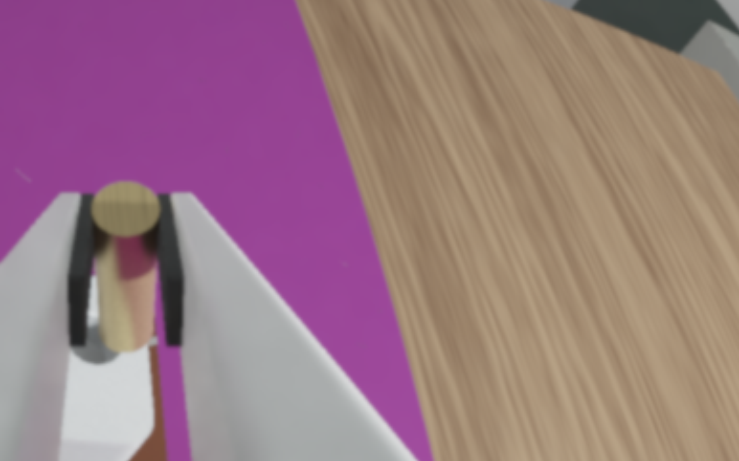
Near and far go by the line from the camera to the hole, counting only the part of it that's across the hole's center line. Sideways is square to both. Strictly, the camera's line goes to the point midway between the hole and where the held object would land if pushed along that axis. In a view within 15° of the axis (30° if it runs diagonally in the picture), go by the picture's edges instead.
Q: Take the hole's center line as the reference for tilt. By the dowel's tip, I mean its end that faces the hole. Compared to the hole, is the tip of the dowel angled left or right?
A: Right.

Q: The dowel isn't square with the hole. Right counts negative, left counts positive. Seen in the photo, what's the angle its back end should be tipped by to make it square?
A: -14°

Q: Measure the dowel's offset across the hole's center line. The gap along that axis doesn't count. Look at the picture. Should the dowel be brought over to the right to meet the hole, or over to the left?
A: left

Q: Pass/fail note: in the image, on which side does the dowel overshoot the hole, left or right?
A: Right

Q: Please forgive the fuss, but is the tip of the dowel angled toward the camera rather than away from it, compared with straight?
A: No

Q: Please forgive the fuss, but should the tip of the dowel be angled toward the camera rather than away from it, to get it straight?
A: Yes
